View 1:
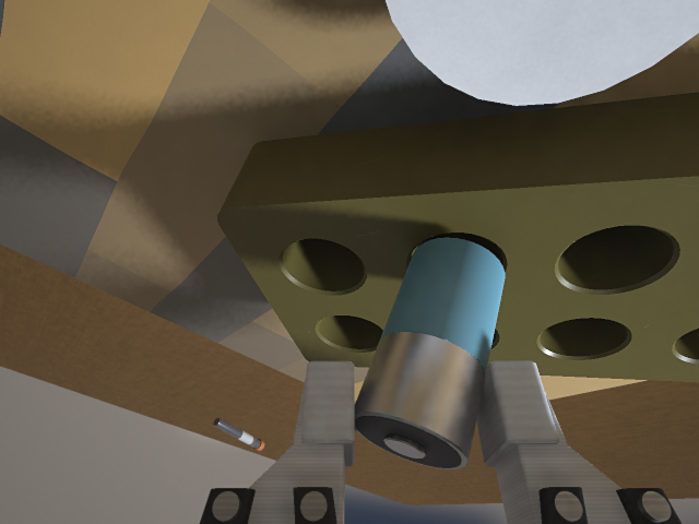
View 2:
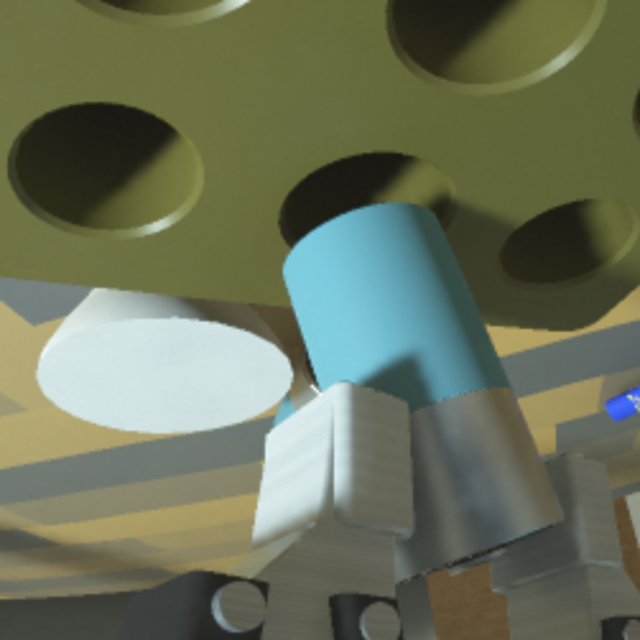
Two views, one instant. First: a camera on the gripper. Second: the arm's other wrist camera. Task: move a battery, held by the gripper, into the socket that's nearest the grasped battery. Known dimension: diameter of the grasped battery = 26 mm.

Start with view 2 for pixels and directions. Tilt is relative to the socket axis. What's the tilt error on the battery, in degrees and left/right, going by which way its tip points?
10° left
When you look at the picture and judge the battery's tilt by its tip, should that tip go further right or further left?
The tip should go further right.
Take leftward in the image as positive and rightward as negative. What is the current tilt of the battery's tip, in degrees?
10°
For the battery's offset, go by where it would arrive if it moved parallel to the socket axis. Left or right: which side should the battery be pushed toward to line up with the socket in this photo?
right
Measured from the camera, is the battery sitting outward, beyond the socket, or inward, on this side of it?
Outward
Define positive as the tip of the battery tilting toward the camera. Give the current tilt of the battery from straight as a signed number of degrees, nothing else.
8
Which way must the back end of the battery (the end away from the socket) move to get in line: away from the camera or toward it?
Toward it
